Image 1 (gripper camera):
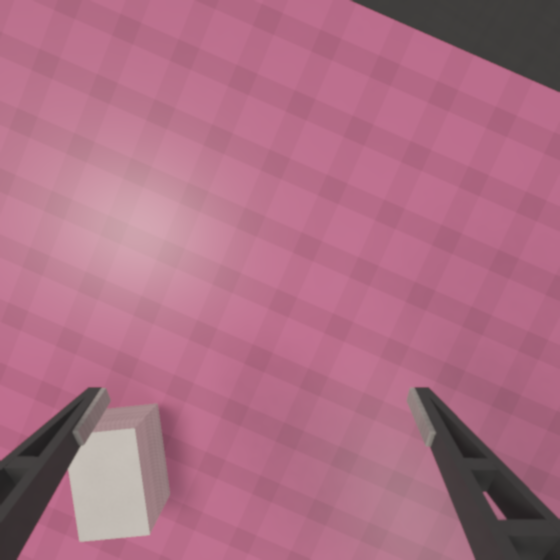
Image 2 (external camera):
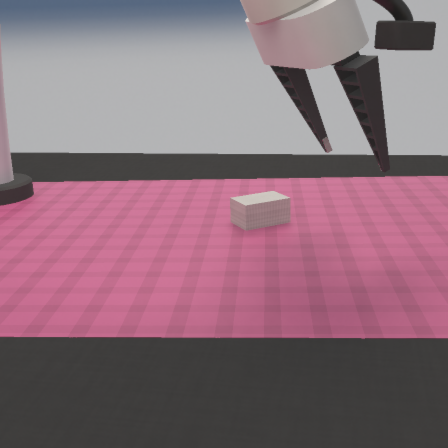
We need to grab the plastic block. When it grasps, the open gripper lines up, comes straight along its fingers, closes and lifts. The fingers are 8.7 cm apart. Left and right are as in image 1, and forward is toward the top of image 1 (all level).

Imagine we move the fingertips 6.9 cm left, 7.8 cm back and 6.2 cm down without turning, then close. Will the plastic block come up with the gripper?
Yes.

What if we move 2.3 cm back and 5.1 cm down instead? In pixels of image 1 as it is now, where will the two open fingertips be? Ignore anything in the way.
(173, 396) and (362, 396)

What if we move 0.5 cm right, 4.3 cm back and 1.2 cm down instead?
(148, 503) and (406, 504)
